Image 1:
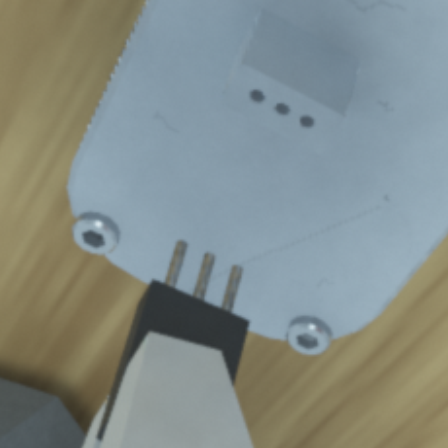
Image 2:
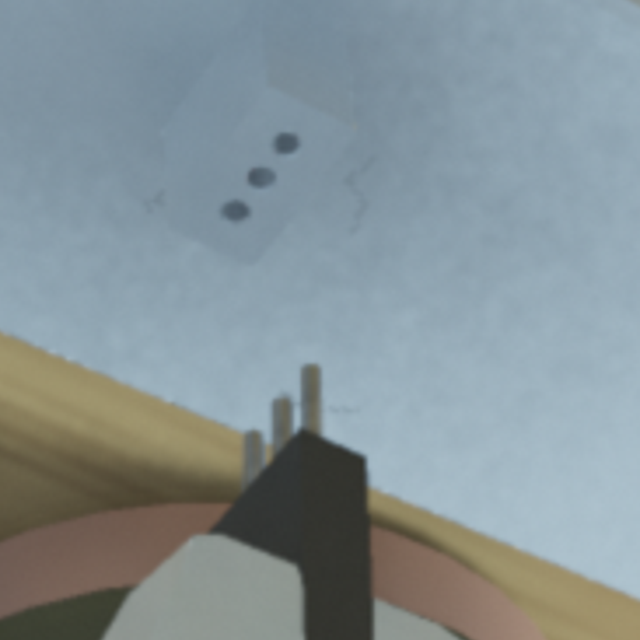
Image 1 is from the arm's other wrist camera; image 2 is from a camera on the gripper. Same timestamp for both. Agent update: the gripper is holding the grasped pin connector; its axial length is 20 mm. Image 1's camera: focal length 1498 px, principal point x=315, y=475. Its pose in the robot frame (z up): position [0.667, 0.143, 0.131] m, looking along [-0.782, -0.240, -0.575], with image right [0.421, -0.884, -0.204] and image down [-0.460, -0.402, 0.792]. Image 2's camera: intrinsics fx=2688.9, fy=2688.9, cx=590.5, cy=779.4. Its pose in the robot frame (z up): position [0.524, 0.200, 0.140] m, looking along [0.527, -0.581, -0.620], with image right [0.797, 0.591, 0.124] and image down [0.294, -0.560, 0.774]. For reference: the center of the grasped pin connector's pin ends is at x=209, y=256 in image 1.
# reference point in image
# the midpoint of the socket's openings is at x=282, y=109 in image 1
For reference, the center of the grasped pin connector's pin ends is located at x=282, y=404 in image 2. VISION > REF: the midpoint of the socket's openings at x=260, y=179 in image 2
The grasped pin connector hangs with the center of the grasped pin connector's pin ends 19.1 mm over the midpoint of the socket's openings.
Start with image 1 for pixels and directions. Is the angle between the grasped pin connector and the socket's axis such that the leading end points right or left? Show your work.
Leading end at x=209, y=256
10 mm back along its center line: x=183, y=348
If it were straight, that would be at x=179, y=345
The difference has a component of 5.2 px right
At about 12.6 px/mm, that's 5.2 / 12.6 = 0.4 mm
Its back end leans asin(0.4 / 10) = 2° that way, so its leading end points left
Answer: Left
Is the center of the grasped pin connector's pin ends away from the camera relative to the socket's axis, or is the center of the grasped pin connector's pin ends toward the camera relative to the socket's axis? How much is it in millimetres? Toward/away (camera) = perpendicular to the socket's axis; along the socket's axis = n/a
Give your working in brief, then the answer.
Image 1: leading end at x=209, y=256, socket at x=282, y=109
Image 2: leading end at x=282, y=404, socket at x=260, y=179
Let g be the gap along the axis, d the offset away from image 1's camera, and s the offset to the right in image 1
s ≈ -1.8 mm
In image 1 it looks 13.2 mm out along the axis: 0.67 g + 0.74 d + 0.01 s = 13.2
In image 2 it looks 10.3 mm out along the axis: 0.62 g - 0.33 d + 0.71 s = 10.3
Solving: g = 19.0 mm, d = 0.6 mm
Answer: 0.6 mm away
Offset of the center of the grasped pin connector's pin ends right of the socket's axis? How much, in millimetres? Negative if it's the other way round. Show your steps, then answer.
Leading end at x=209, y=256, socket at x=282, y=109
Gap along the axis ≈ 19.1 mm
Pushed straight in, it lands at x=261, y=107
Its miss has a component of 20.4 px left
Scale that way ≈ 11.08 px/mm
Offset = 20.4 / 11.08 = 1.8 mm
Answer: -1.8
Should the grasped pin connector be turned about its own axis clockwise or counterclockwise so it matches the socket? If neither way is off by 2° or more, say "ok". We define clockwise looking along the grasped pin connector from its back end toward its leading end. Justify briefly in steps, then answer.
Across its leading end, its midline runs from x=177, y=241 to x=242, y=270
Matched to the socket, that would run from x=177, y=241 to x=242, y=270
So it's rolled about 0°
Answer: ok
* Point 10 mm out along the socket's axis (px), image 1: x=257, y=184
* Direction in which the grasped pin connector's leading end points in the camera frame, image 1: [0.17, -0.82, 0.55]
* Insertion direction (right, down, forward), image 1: [0.20, -0.79, 0.58]
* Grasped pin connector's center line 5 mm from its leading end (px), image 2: x=283, y=481
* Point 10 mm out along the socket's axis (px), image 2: x=270, y=307
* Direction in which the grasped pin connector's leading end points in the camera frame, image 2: [-0.08, -0.79, 0.60]
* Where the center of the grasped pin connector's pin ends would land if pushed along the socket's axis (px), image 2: x=262, y=149
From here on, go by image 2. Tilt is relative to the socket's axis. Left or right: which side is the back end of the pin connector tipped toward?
Left
